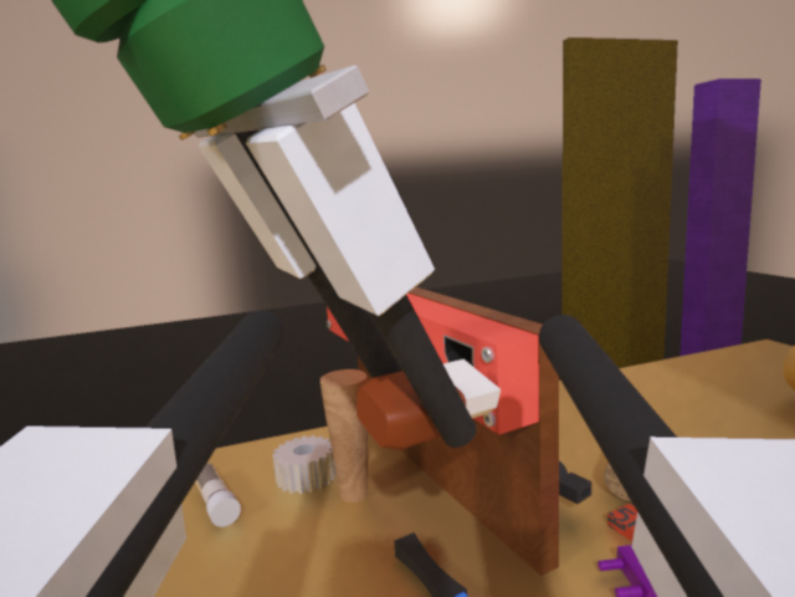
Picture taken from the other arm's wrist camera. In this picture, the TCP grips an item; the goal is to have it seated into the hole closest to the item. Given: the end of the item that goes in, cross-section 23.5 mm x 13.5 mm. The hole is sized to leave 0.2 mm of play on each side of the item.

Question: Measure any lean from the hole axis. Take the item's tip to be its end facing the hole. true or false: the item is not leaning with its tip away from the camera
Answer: false
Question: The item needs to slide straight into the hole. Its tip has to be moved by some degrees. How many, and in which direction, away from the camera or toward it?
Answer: 6 degrees, toward the camera.
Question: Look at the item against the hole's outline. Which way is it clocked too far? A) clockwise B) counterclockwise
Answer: A
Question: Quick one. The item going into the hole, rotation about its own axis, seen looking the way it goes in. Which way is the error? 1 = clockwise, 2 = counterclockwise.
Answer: 1
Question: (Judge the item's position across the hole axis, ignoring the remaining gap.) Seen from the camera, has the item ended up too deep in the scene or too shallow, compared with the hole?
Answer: Too shallow
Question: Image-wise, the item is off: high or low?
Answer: Low
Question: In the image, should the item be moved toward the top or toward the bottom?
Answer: Top
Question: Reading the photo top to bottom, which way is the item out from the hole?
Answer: Toward the bottom
